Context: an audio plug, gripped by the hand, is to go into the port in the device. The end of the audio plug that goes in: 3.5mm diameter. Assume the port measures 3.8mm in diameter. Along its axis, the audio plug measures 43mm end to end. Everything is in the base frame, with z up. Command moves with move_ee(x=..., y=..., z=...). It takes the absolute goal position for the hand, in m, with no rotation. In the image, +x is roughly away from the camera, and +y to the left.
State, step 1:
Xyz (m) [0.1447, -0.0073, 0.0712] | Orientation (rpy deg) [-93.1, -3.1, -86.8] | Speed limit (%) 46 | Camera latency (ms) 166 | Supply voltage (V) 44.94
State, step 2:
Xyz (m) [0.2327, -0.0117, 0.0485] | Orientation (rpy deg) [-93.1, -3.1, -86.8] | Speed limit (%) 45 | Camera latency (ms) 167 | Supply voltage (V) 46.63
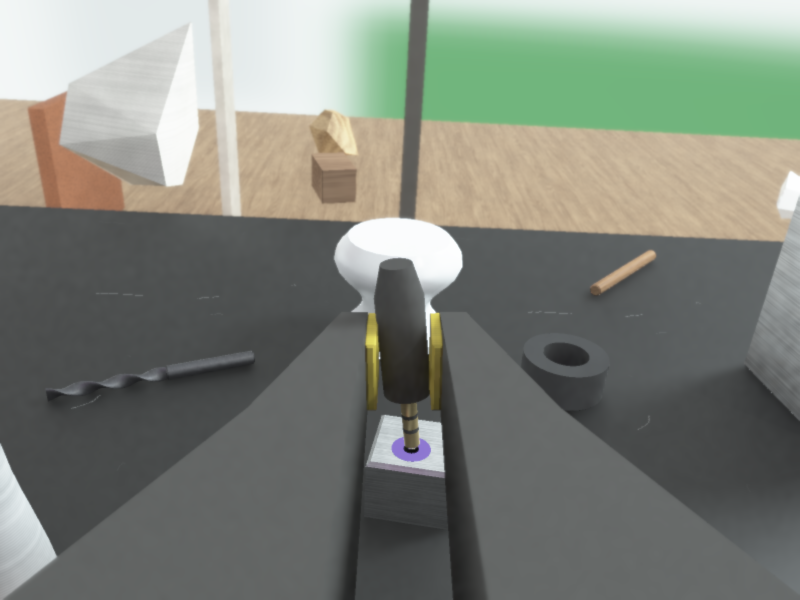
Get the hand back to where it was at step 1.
move_ee(x=0.1447, y=-0.0073, z=0.0712)
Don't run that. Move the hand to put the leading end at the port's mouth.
move_ee(x=0.2424, y=-0.0115, z=0.0398)
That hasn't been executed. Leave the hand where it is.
move_ee(x=0.2327, y=-0.0117, z=0.0485)
